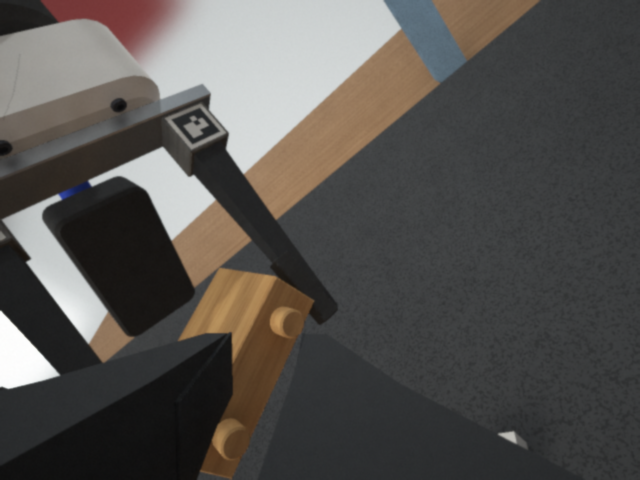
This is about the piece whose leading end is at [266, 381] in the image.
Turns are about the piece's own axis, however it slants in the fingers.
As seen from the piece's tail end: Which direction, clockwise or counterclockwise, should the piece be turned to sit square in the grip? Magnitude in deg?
26.6 deg counterclockwise
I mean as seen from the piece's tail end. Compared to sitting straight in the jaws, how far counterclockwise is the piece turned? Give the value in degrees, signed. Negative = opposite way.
-26.6
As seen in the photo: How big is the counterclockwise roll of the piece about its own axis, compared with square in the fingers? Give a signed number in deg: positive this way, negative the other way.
26.6
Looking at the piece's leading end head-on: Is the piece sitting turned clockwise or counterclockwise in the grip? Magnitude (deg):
26.6 deg counterclockwise
